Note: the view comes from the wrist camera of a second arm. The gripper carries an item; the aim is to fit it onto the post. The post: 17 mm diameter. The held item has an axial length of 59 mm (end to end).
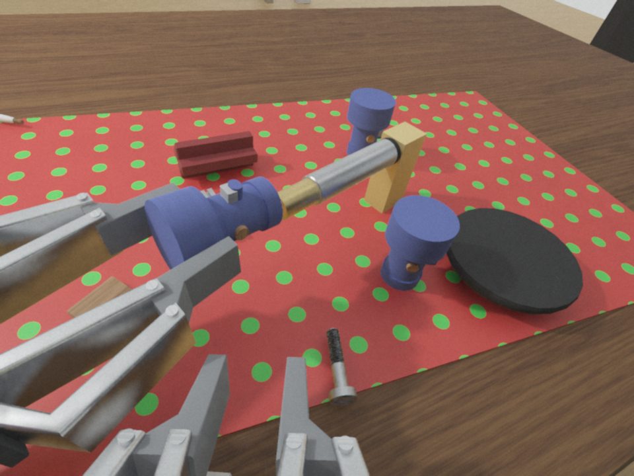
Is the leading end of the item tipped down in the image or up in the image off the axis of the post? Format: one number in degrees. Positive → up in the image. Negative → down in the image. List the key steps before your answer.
Leading end at (267, 201)
50 mm back along its center line: (182, 234)
If it were straight, that would be at (185, 241)
The difference has a component of 7.2 px up in the image
At about 2.1 px/mm, that's 7.2 / 2.1 = 3.4 mm
Its back end leans asin(3.4 / 50) = 4° that way, so its leading end points down in the image
Answer: -4
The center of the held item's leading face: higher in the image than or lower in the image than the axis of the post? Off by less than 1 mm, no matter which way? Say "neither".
Higher
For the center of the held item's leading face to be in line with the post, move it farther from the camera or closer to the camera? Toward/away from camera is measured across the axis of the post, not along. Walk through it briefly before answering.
Leading end at (267, 201), post at (278, 207)
Gap along the axis ≈ 10.7 mm
Pushed straight on, it lands at (282, 194)
Its miss has a component of 9.9 px closer to the camera
Scale that way ≈ 0.84 px/mm
Offset = 9.9 / 0.84 = 11.8 mm
Answer: Farther
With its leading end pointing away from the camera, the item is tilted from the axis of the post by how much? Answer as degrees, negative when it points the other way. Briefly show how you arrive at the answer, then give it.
If it were straight, the item would be seen about 62° from end-on
It's seen about 61° from end-on
Its back end leans 62 - 61 = 1° closer to the camera, so its leading end points farther from the camera
Answer: 1
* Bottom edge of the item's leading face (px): (277, 225)
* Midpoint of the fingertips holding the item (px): (206, 226)
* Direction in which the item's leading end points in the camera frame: [0.75, -0.38, 0.54]
